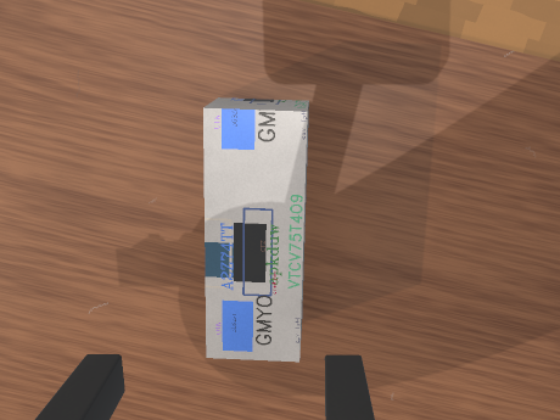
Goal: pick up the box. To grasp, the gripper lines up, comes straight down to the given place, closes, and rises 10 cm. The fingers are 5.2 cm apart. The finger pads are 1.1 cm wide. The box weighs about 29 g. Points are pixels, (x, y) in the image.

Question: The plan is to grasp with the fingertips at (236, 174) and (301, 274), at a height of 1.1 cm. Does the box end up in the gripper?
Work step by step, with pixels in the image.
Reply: Way in: a finger hits the box at (301, 292).
Answer: No
